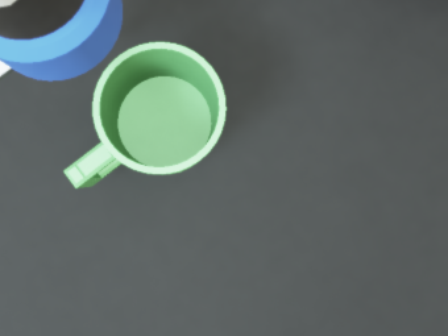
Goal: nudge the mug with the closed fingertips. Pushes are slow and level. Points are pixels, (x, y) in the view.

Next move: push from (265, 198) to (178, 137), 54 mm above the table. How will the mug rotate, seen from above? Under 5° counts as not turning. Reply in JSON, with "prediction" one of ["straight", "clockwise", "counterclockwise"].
{"prediction": "straight"}
